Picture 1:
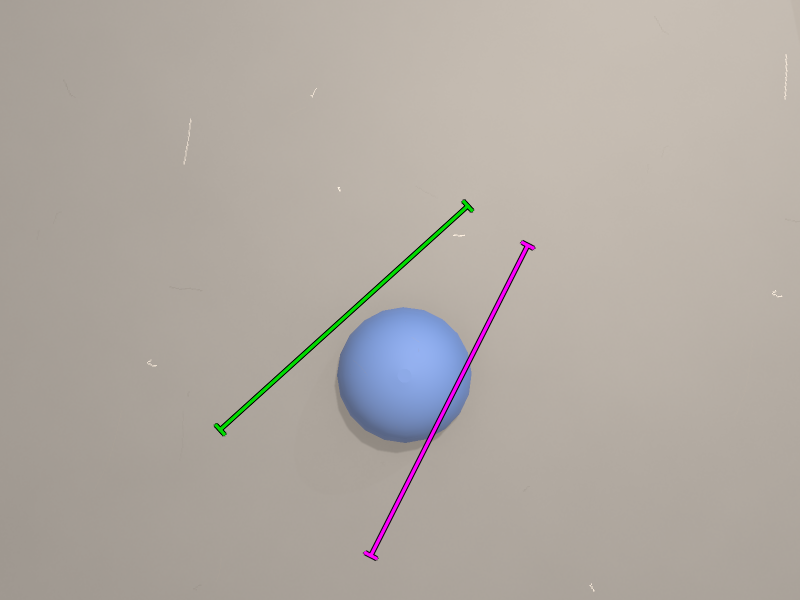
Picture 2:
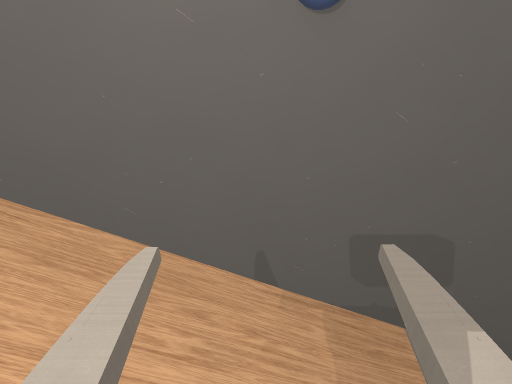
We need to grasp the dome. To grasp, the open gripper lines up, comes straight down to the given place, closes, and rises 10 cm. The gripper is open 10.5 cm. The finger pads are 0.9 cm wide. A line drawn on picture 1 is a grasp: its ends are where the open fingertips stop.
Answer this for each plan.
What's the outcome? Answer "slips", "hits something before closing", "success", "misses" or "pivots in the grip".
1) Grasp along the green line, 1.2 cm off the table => misses
